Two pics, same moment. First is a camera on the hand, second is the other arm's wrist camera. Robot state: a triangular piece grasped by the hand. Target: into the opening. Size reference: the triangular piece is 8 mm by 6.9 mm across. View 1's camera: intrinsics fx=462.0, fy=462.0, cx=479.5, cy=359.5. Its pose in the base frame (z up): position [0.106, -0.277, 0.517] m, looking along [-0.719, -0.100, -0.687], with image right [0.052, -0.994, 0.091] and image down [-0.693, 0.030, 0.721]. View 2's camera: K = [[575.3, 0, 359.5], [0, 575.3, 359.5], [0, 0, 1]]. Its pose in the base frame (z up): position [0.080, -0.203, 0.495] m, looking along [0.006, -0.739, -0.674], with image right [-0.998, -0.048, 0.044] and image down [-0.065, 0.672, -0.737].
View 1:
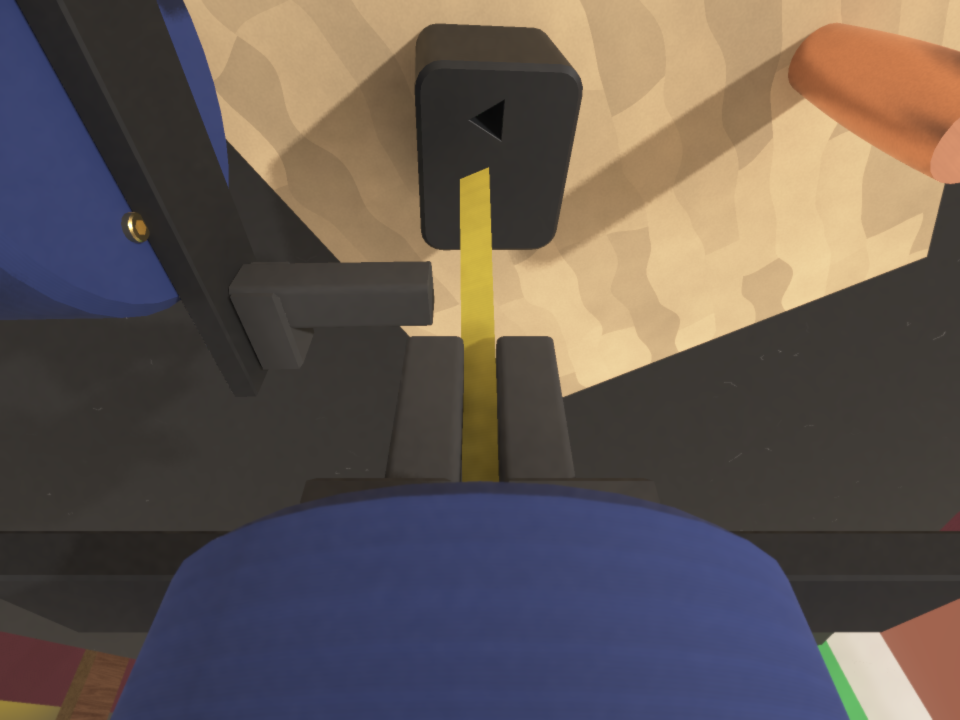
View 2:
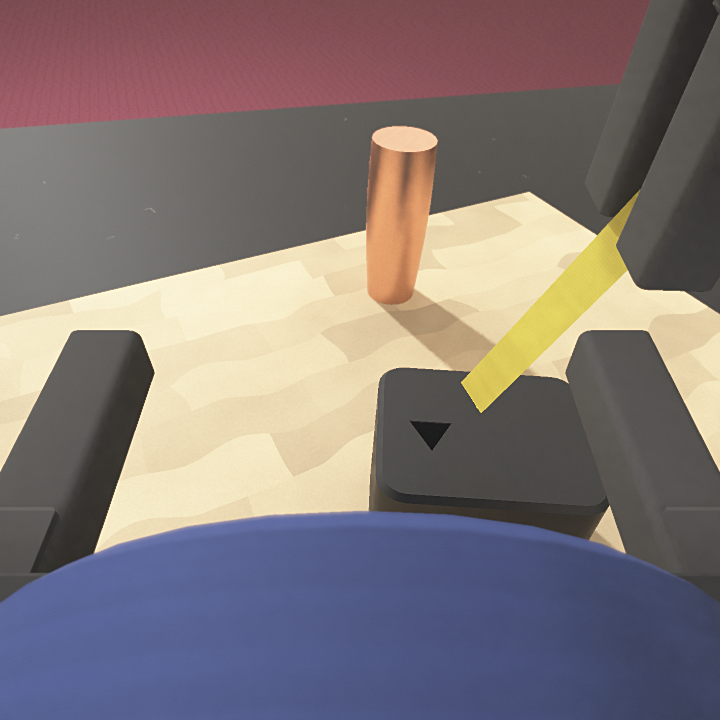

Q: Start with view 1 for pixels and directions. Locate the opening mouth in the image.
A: (491, 120)
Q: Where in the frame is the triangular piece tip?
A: (478, 178)
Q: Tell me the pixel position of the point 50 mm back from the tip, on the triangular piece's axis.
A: (483, 371)
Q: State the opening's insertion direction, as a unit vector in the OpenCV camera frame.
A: [-0.09, -0.72, 0.69]
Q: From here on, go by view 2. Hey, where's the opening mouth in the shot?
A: (431, 431)
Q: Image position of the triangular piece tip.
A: (477, 397)
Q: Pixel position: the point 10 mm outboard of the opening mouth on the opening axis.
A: (436, 402)
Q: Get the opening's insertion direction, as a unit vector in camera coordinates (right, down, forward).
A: [-0.04, 0.74, 0.67]
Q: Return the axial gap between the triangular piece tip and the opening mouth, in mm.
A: 17.2 mm
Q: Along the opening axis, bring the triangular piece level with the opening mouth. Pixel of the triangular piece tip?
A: (463, 448)
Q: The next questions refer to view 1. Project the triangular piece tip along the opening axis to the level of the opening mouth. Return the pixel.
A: (473, 149)
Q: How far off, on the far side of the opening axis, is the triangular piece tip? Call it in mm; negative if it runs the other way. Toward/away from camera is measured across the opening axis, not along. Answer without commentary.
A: +5.7
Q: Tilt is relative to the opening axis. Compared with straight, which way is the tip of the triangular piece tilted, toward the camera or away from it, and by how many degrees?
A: Toward the camera, 22°
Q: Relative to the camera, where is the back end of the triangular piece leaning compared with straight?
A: Away from the camera
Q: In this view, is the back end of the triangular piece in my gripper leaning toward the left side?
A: Yes
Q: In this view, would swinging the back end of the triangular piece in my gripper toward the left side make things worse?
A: Yes
